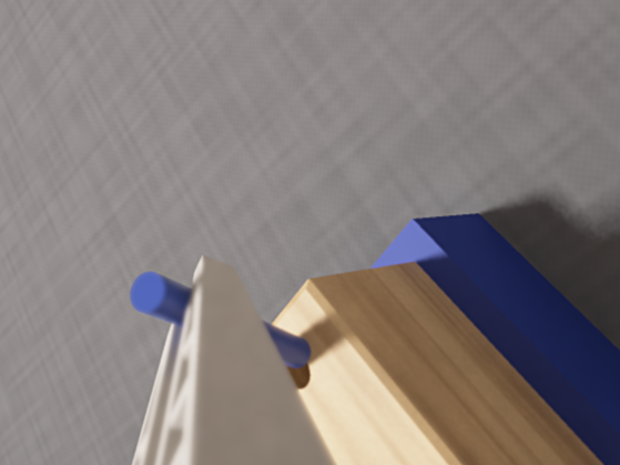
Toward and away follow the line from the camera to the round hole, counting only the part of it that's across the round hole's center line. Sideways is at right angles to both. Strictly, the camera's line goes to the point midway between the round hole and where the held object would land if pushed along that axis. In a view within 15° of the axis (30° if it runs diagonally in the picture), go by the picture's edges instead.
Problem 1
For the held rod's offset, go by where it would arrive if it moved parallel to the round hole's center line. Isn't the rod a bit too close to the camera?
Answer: Yes
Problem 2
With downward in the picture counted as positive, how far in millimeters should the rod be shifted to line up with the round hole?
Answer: +3 mm
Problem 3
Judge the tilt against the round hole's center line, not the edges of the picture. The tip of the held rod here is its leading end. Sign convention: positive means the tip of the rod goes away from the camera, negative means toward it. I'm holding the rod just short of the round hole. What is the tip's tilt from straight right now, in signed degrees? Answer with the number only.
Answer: 16.6
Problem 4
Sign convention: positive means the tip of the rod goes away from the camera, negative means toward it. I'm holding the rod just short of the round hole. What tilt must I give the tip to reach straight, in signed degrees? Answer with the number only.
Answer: -16.6
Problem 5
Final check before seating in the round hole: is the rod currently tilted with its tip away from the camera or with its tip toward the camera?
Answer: It is tilted with its tip 16.6° away from the camera.
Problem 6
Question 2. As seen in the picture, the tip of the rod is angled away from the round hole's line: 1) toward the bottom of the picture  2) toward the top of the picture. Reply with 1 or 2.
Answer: 1
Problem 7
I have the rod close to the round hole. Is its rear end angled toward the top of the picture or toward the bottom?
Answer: Top
